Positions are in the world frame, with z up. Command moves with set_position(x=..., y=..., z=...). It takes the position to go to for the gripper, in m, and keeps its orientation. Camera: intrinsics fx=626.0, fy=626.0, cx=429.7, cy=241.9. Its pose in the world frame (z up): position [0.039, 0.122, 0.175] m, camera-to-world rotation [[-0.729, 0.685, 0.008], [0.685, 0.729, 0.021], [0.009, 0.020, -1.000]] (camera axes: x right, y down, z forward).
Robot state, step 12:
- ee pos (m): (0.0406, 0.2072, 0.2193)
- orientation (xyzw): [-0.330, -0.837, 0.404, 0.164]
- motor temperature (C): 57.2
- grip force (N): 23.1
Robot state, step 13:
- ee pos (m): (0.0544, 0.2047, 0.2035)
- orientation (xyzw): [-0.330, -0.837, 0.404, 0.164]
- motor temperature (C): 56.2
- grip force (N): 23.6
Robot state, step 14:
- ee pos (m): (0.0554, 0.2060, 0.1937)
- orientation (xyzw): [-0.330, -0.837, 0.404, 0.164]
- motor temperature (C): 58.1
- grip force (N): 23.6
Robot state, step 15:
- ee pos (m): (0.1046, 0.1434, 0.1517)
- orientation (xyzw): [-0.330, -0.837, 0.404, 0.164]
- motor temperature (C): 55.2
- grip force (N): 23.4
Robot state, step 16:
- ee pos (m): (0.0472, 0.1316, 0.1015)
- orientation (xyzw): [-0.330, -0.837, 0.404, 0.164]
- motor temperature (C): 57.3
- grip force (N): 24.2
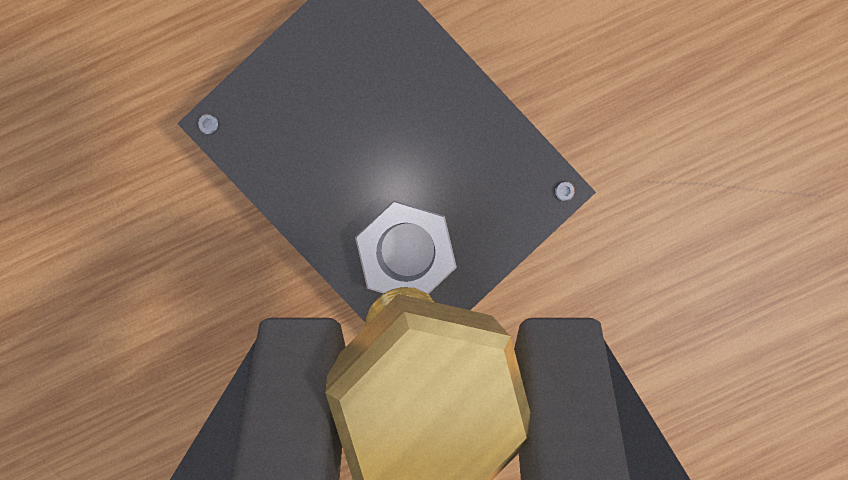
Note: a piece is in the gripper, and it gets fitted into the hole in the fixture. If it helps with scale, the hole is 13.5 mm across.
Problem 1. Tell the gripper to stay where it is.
set_position(x=0.0472, y=0.1316, z=0.1015)
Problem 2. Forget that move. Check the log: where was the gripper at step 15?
(0.1046, 0.1434, 0.1517)
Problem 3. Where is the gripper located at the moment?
(0.0472, 0.1316, 0.1015)
